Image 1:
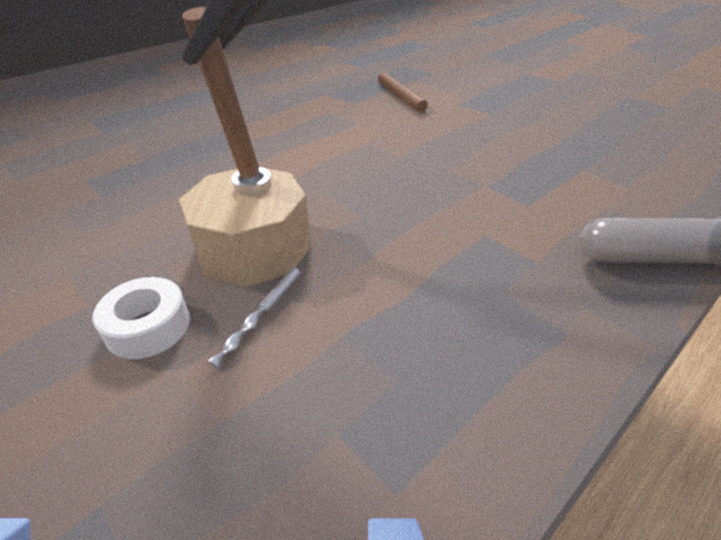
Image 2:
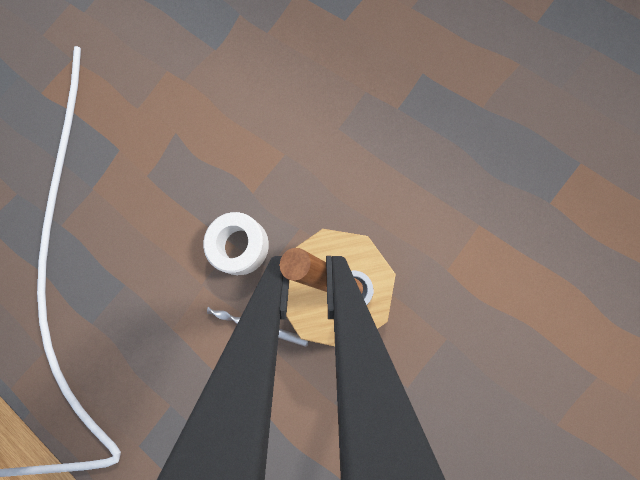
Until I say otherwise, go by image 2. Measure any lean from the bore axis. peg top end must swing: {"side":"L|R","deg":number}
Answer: {"side":"R","deg":11}
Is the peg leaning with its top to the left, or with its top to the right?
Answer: Top to the left
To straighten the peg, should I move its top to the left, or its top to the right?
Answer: Top to the right
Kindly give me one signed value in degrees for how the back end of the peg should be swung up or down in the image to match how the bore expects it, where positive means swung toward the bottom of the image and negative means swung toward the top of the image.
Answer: +2°
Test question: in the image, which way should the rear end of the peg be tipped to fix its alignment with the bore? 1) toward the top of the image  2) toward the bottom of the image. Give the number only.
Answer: 2
